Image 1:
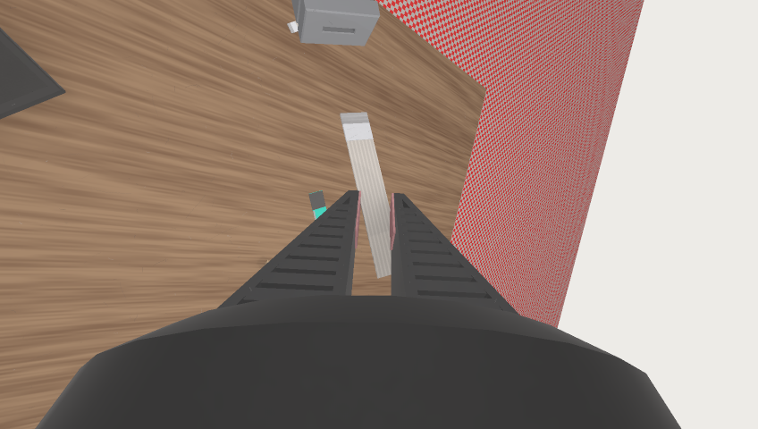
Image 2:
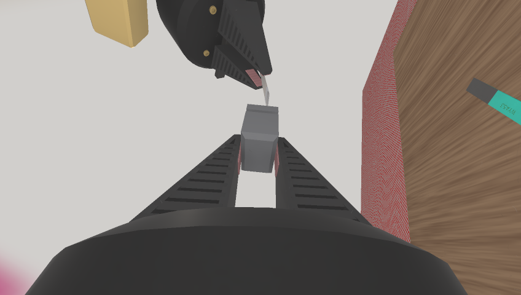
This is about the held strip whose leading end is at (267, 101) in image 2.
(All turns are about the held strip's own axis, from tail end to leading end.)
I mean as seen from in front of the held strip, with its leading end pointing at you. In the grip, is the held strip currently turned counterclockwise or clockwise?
counterclockwise
